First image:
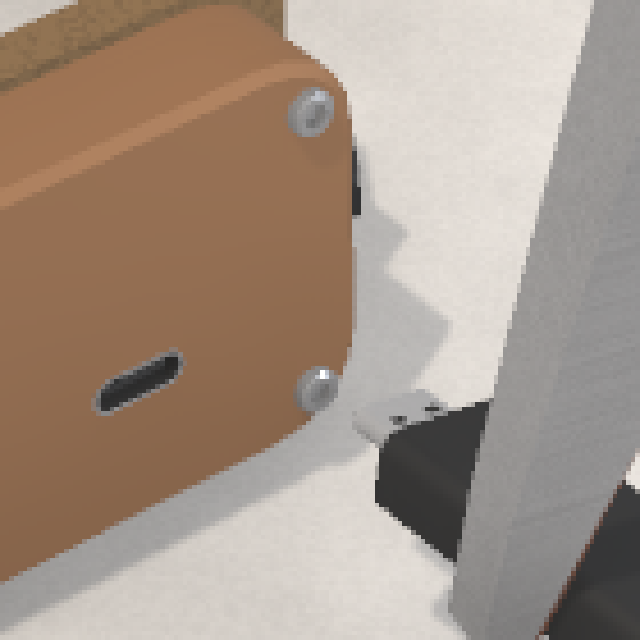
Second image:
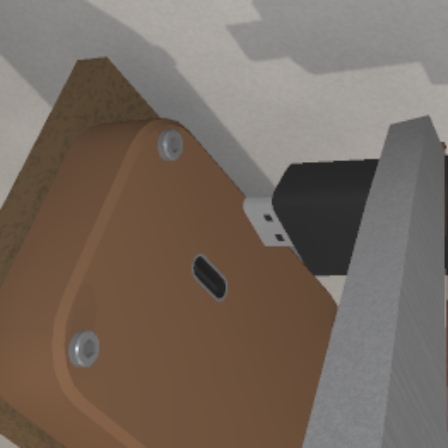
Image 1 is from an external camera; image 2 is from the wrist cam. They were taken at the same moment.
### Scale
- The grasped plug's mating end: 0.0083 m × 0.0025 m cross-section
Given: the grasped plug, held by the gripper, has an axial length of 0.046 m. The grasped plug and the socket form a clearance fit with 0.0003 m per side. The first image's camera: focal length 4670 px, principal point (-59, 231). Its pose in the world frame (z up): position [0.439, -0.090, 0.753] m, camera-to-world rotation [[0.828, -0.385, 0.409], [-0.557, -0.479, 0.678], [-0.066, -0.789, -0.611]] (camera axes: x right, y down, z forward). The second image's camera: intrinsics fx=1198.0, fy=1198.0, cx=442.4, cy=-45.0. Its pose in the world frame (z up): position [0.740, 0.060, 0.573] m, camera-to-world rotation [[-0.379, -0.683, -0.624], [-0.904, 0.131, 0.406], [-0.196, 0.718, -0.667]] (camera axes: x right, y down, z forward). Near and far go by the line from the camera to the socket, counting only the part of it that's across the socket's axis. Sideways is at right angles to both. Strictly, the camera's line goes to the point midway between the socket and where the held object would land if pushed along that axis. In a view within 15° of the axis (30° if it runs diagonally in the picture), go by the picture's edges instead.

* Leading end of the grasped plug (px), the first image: (388, 408)
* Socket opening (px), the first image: (138, 382)
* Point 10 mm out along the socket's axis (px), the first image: (208, 441)
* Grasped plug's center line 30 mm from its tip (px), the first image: (625, 587)
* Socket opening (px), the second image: (209, 277)
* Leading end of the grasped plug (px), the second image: (256, 221)
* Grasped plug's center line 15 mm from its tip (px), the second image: (355, 218)
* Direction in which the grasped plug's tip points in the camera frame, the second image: [-0.89, 0.12, 0.43]
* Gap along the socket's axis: 16.3 mm
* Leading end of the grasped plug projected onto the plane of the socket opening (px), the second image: (156, 226)
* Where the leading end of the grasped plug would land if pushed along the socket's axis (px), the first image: (272, 313)

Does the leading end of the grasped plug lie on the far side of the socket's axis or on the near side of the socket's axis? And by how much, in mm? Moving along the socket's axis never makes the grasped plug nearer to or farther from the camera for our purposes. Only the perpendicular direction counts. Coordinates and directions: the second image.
Near side, 12.3 mm

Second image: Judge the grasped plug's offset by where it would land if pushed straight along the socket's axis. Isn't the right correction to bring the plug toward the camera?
No

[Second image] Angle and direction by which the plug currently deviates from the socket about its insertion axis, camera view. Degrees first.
11° clockwise
